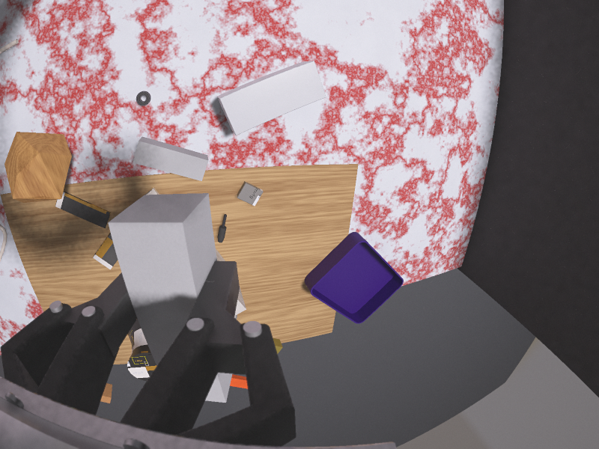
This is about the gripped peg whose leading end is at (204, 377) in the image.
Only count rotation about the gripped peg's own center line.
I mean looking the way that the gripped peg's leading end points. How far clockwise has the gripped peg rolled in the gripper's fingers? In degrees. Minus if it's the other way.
0
